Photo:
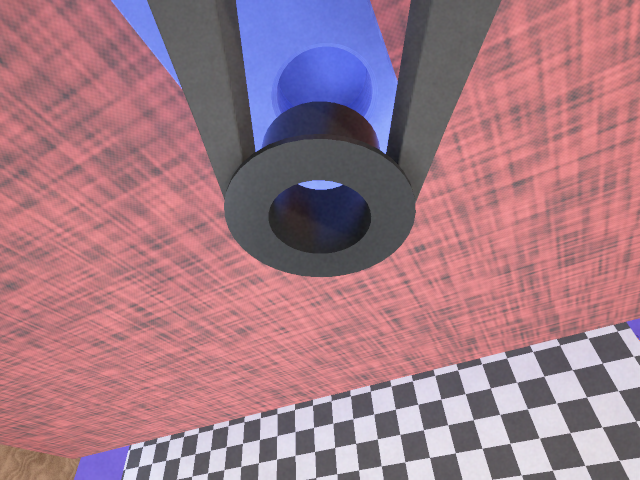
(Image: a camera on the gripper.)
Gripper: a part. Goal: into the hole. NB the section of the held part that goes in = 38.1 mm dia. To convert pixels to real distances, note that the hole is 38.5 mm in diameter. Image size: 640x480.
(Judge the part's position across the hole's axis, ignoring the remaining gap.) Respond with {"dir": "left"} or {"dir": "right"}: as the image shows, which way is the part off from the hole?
{"dir": "left"}

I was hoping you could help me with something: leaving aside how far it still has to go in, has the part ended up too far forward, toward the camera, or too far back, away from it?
forward

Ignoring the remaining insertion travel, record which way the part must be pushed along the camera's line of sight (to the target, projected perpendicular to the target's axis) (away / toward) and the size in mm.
Away, 2 mm

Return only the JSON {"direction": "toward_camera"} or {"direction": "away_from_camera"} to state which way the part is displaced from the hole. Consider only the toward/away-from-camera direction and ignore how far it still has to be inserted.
{"direction": "toward_camera"}

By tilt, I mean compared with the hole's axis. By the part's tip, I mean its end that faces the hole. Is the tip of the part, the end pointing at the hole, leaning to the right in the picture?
Yes
